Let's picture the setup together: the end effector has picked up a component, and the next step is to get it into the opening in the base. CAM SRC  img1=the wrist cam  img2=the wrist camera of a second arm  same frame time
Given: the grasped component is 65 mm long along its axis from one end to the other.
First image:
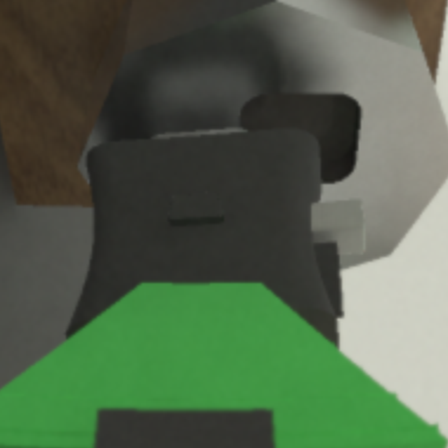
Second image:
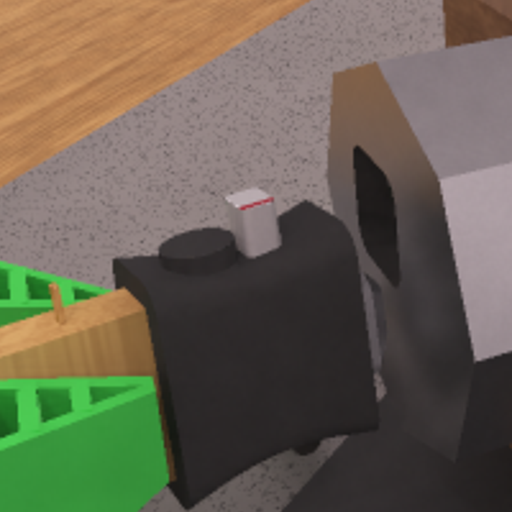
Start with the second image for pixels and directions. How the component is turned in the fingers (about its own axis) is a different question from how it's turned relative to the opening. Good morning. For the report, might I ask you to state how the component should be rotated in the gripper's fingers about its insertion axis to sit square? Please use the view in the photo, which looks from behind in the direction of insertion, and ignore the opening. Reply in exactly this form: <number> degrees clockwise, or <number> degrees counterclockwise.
6 degrees clockwise

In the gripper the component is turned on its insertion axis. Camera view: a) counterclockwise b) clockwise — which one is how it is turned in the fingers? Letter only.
a

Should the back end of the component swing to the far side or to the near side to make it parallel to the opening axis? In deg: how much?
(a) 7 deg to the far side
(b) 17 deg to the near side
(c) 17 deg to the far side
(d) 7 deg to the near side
a

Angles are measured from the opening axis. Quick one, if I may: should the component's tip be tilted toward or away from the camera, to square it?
Toward

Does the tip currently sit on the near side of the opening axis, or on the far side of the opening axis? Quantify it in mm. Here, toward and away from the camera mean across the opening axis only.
Far side, 7.9 mm

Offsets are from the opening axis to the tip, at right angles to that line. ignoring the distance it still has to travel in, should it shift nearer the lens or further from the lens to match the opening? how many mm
nearer the lens, 7.9 mm

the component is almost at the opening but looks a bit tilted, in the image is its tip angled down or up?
its tip is angled up.

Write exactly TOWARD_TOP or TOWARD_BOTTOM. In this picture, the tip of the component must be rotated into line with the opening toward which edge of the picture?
TOWARD_BOTTOM

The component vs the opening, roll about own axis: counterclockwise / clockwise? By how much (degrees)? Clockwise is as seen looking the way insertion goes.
Counterclockwise, 6 deg

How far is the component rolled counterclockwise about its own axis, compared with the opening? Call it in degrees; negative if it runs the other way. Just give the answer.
6
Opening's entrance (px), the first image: [299, 141]
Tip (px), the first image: [206, 151]
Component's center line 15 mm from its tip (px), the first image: [205, 222]
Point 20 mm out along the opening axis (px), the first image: [309, 223]
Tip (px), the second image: [370, 303]
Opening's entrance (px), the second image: [376, 215]
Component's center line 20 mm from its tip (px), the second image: [261, 342]
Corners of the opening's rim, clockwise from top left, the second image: [351, 136], [393, 183], [402, 298], [360, 243]
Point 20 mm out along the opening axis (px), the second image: [258, 243]
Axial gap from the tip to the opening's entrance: 2.3 mm
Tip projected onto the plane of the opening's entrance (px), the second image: [382, 299]
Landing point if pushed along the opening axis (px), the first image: [206, 142]
